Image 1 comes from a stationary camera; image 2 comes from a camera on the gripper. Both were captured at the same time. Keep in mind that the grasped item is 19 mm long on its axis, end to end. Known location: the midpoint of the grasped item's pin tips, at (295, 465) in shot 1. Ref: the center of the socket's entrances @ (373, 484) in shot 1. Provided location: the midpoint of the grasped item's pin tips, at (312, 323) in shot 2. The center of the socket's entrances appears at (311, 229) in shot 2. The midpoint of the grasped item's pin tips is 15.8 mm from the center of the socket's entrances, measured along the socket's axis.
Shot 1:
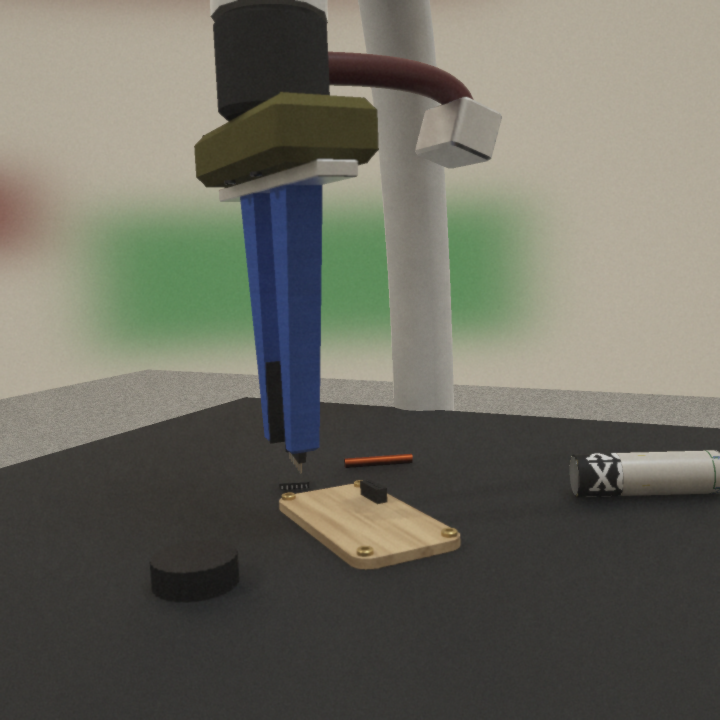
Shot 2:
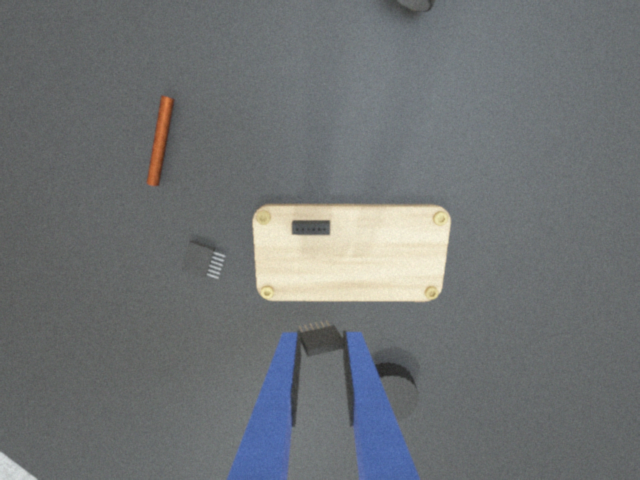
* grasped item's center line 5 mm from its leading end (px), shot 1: (295, 456)
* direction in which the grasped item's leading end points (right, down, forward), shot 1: [-0.05, 0.89, 0.44]
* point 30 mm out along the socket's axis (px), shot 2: (309, 252)
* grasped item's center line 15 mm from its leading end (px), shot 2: (323, 344)
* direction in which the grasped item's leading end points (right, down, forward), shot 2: [-0.32, -0.37, 0.87]
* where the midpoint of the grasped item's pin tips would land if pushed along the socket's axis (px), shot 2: (313, 306)
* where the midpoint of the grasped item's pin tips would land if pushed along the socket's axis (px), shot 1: (296, 498)

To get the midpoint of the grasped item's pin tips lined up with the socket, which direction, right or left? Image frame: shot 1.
right

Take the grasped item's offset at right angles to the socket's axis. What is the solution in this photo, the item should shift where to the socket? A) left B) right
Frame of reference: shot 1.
B

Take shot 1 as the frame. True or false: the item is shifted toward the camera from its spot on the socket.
True

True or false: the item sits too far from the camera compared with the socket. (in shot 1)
False

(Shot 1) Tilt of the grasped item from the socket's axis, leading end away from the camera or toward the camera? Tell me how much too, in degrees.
away, 19°

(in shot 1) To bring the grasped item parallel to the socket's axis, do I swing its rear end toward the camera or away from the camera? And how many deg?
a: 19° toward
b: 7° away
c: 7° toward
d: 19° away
d
